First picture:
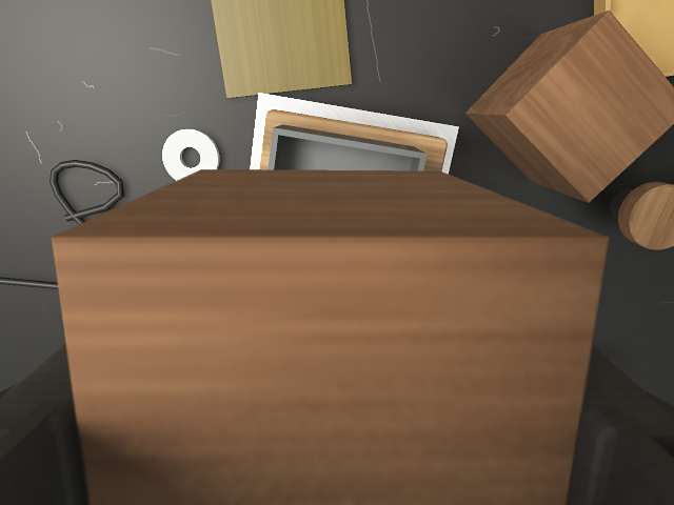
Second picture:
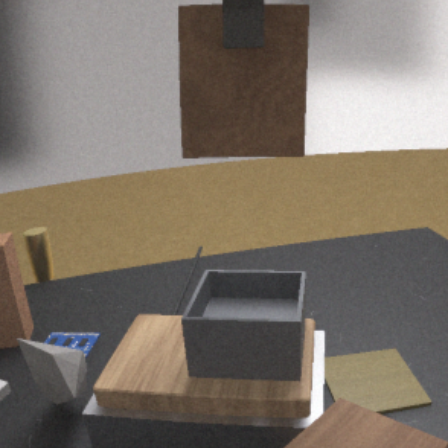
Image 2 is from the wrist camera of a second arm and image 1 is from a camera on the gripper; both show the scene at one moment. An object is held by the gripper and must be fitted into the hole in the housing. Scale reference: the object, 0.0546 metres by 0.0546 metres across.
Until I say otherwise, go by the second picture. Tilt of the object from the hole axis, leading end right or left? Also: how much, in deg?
left, 1°

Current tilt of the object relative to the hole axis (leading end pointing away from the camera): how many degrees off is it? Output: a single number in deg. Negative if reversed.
3

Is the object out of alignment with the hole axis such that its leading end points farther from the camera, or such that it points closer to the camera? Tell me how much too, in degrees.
farther, 3°

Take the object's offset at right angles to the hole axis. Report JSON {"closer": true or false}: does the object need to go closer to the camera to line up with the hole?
{"closer": true}

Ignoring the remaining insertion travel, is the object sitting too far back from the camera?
Yes.

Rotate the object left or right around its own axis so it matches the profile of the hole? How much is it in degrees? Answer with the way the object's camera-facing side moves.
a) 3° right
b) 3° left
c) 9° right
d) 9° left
d
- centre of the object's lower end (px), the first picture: (321,282)
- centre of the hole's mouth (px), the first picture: (338,216)
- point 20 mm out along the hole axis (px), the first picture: (338,228)
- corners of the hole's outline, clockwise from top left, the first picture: (278,134), (420,158), (392,290), (261,270)
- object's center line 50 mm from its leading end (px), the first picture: (329,390)
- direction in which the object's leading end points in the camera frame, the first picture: [-0.05, -0.26, 0.96]
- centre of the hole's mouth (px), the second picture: (248,293)
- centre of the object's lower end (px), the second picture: (243,143)
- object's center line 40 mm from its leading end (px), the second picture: (243,63)
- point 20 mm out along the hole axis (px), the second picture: (246,258)
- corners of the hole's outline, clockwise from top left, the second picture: (208,271), (301,272), (296,319), (186,316)
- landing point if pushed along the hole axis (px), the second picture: (249,289)
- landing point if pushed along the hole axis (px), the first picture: (326,214)

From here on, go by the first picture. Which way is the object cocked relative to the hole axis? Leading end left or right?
left

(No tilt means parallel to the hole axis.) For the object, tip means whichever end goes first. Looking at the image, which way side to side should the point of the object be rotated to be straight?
Right
